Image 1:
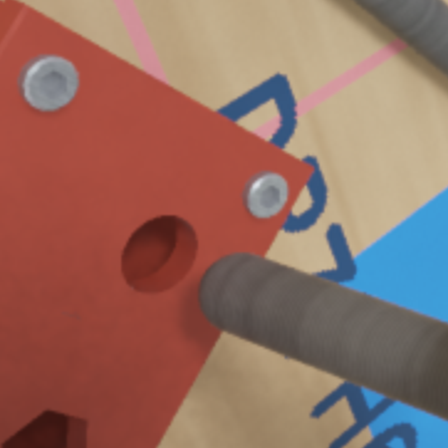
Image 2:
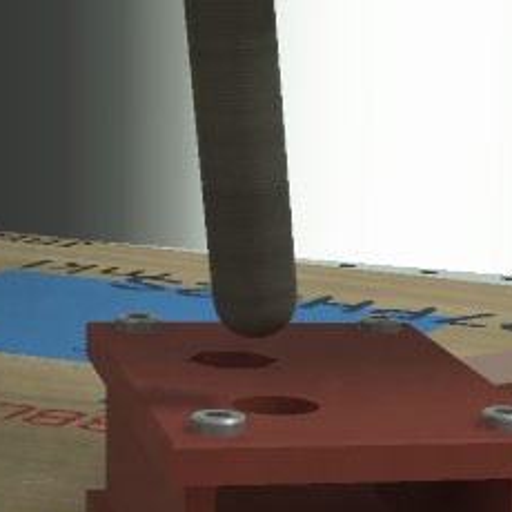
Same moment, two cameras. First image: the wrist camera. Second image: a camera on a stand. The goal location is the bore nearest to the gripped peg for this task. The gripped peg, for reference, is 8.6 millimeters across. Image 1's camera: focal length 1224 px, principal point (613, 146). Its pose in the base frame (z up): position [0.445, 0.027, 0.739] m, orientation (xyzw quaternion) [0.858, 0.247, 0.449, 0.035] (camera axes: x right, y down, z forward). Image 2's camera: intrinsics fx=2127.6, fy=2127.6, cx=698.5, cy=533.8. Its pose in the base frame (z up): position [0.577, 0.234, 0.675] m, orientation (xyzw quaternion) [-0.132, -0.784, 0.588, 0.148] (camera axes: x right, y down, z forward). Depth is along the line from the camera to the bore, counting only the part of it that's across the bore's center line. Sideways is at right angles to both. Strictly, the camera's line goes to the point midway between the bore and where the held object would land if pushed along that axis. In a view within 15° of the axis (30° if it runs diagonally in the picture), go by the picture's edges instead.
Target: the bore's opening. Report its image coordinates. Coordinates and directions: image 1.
(160, 254)

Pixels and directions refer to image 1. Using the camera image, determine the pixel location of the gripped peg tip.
(212, 282)

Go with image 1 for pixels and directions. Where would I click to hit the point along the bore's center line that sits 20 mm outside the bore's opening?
(267, 321)

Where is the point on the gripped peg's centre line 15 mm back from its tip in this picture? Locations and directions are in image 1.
(317, 322)

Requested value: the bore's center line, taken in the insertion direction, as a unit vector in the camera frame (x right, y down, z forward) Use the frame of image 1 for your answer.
[-0.75, -0.28, 0.60]

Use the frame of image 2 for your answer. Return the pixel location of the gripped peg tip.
(258, 335)

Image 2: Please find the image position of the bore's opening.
(275, 405)

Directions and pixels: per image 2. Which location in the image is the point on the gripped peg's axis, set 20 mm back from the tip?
(242, 145)

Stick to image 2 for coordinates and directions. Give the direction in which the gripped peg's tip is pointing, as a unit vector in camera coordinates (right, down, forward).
[0.00, 0.91, 0.42]

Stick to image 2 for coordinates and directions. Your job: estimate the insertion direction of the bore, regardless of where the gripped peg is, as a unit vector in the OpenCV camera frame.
[-0.08, 0.96, 0.27]

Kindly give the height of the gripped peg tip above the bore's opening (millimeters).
7.5

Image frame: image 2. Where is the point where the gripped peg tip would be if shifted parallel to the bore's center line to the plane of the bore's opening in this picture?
(257, 406)

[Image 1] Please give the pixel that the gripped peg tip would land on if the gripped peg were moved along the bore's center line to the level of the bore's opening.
(174, 258)

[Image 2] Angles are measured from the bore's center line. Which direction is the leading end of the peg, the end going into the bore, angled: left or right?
right

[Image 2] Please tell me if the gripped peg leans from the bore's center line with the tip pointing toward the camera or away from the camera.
away

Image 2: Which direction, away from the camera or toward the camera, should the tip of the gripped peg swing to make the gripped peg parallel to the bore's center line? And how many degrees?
9 degrees toward

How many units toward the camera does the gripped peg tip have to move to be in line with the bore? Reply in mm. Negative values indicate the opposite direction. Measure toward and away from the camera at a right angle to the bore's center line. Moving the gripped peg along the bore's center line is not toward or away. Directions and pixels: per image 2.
-0.6

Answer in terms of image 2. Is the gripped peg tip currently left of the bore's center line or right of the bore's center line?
left

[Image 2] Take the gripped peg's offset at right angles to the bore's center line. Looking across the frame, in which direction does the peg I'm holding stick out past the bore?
To the left.

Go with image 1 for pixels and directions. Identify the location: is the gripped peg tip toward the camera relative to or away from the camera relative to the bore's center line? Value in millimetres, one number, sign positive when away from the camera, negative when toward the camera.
1.9

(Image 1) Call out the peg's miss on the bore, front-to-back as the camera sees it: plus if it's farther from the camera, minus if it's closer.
+1.9 mm
